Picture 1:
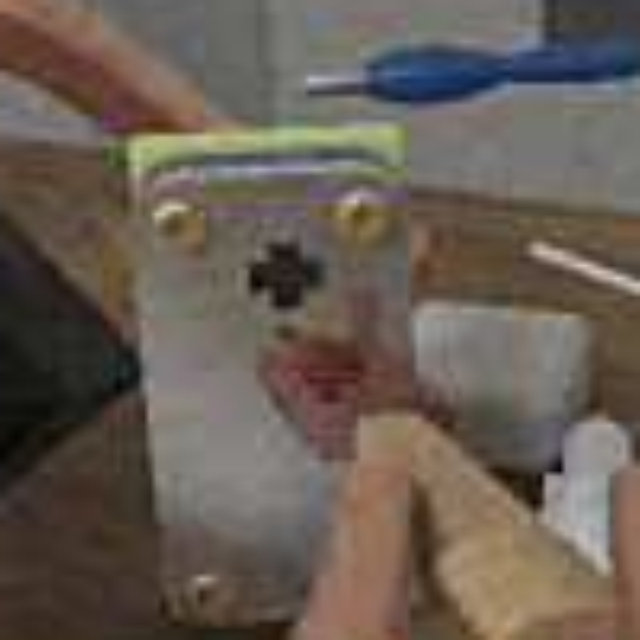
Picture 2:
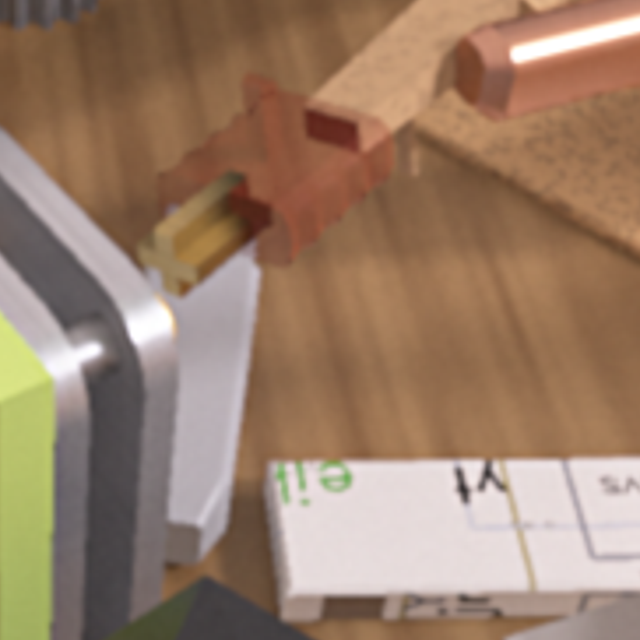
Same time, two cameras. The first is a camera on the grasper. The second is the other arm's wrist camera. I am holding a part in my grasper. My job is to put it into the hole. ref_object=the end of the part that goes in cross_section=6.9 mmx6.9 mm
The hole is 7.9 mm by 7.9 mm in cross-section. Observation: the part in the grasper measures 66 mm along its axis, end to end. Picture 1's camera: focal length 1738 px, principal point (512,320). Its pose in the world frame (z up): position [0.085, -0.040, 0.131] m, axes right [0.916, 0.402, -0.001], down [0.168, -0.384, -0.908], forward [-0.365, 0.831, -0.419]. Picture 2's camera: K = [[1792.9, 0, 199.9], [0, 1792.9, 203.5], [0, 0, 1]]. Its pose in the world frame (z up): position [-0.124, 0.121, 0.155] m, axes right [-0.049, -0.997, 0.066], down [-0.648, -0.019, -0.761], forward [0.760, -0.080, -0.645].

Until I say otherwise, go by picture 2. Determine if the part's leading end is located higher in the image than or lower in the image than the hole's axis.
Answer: Lower
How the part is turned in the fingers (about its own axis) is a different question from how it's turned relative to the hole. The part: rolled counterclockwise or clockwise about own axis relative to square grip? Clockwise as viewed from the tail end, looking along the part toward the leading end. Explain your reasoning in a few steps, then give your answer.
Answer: Across its leading end, its midline runs from (137,254) to (197,276)
Square in the fingers, that would run from (136,247) to (198,282)
So it's rolled about 12° clockwise
=> Clockwise
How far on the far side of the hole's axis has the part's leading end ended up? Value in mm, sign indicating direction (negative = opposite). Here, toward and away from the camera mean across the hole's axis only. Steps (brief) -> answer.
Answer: Picture 2: leading end at (167,265), hole at (56,303)
Picture 1: leading end at (300,335), hole at (287,276)
Let g be the gap along the axis, d the offset away from picture 2's camera, and s the offset downward in picture 2
s ≈ 0.7 mm
In picture 2 it looks 10.3 mm out along the axis: 0.92 g - 0.39 d = 10.3
In picture 1 it looks 6.7 mm out along the axis: 0.39 g + 0.71 d + 0.59 s = 6.7
Solving: g = 12.1 mm, d = 2.2 mm
=> 2.2
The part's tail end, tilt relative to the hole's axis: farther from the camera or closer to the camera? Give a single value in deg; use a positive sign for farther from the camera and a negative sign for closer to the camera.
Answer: 11
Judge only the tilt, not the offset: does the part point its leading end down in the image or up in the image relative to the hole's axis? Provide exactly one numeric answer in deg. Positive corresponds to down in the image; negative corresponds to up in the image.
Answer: 13
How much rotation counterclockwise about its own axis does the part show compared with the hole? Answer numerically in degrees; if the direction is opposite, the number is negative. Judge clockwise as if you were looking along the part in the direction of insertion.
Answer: -12
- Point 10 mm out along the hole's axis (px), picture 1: (290,311)
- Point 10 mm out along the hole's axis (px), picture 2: (154,262)
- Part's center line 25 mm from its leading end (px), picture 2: (328,133)
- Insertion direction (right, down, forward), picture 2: [-0.81, 0.33, -0.48]
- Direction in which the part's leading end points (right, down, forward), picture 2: [-0.61, 0.49, -0.62]
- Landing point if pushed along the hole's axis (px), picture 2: (50,314)
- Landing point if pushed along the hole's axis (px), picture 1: (296,292)
